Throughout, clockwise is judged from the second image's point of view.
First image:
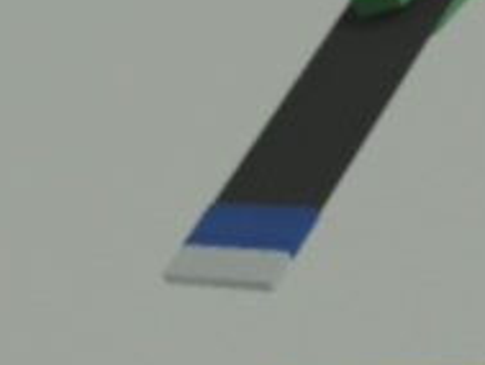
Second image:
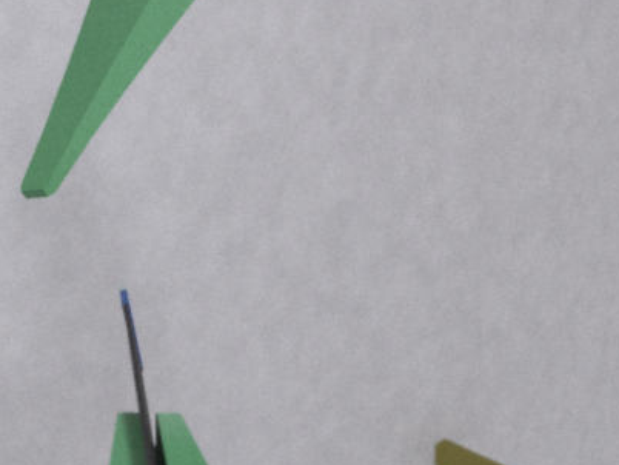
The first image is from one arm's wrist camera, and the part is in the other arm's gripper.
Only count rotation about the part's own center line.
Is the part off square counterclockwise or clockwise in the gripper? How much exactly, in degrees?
11.7 degrees counterclockwise

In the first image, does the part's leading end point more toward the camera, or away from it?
Toward

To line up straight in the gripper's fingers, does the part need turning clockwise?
Yes
